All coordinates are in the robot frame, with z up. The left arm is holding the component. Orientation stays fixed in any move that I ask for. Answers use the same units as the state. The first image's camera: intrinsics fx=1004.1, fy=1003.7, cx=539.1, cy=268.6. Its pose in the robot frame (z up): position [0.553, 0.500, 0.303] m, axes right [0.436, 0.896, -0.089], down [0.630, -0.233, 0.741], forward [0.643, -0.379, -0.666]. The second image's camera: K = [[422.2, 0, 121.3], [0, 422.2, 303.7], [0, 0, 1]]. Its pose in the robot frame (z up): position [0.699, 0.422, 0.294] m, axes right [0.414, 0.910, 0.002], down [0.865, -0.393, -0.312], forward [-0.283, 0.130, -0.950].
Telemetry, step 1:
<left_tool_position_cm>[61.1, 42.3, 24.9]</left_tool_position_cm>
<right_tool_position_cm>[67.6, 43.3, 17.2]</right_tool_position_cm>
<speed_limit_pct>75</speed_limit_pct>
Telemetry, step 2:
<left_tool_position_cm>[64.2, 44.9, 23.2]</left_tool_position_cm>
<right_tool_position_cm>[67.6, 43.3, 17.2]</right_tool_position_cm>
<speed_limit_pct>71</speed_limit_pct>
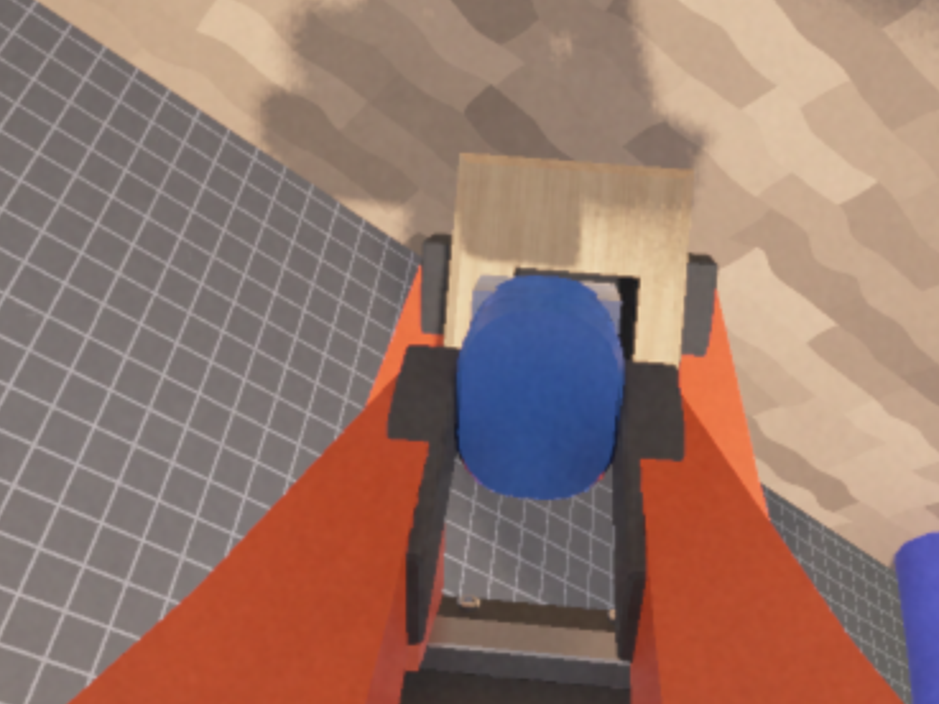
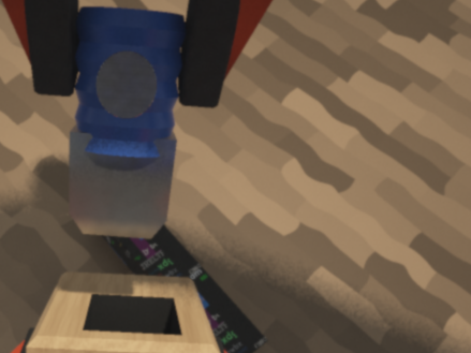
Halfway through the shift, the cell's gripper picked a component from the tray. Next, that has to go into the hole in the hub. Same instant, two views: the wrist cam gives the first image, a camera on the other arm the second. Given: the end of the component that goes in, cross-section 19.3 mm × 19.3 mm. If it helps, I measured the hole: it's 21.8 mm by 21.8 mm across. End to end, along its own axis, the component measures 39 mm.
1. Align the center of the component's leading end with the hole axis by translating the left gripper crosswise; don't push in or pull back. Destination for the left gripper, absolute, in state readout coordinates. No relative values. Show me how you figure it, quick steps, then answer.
Now at [64.2, 44.9, 23.2]
Move by [0.2, 0.4, 0.0]
x: 64.2 + 0.2 = 64.4
y: 44.9 + 0.4 = 45.3
z: 23.2 + 0.0 = 23.2
=> [64.4, 45.3, 23.2]

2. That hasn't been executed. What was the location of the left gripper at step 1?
[61.1, 42.3, 24.9]

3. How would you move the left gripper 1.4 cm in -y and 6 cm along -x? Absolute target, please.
[58.2, 43.5, 23.2]
